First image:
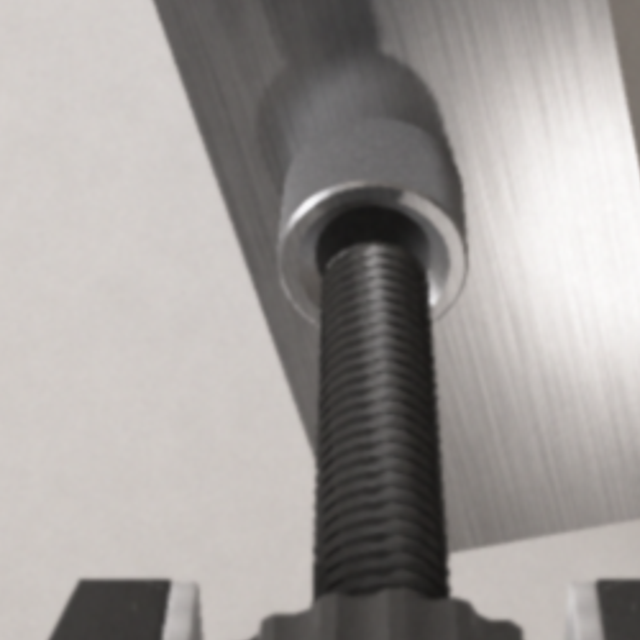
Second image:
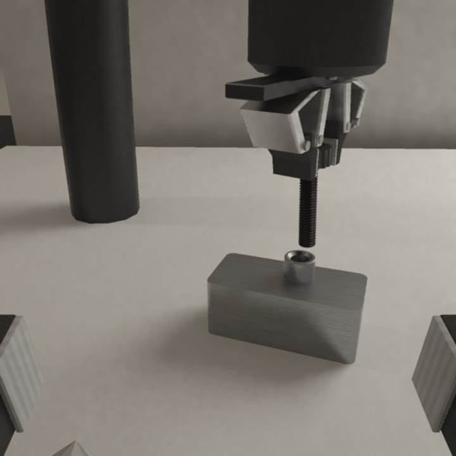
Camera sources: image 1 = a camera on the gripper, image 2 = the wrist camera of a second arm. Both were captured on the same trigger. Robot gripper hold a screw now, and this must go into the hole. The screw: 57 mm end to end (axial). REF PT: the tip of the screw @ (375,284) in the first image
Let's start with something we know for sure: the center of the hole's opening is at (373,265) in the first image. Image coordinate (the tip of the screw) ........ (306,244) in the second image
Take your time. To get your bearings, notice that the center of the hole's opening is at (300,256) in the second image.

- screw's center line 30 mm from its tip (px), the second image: (308,195)
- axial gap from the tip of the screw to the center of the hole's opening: 9.0 mm
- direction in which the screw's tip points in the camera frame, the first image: [-0.02, -0.59, 0.81]
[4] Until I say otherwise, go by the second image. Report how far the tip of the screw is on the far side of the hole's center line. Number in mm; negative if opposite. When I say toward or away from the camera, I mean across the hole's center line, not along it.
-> -1.8
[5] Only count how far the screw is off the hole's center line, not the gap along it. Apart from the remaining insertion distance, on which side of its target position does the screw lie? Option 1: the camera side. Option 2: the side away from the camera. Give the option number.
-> 1
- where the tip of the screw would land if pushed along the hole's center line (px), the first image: (375,231)
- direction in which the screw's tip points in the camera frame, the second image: [0.04, 0.92, 0.39]
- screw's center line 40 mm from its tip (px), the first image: (381,626)
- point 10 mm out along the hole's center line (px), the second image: (301,241)
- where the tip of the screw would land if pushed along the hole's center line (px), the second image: (305,258)
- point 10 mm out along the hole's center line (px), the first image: (372,325)
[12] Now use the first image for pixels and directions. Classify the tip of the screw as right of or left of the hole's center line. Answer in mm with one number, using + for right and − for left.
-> 0.2
